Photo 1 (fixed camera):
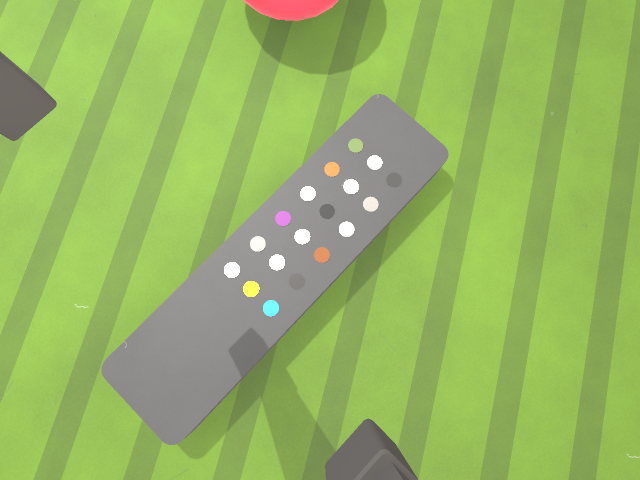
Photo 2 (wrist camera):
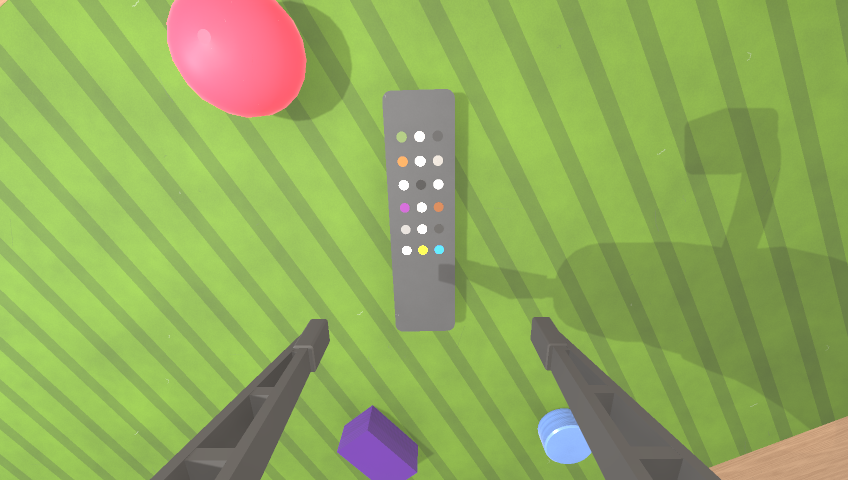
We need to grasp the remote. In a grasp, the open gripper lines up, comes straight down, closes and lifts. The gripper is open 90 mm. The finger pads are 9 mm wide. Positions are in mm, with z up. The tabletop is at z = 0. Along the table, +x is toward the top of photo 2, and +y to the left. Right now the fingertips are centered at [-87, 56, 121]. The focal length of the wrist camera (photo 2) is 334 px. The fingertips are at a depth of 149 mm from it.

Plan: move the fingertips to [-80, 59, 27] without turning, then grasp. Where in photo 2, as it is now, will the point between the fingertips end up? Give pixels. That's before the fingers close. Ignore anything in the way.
[424, 247]

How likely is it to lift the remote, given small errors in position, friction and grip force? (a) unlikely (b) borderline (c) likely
a

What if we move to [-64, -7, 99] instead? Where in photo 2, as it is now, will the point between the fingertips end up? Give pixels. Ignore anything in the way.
[559, 262]

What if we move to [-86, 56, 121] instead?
[429, 326]
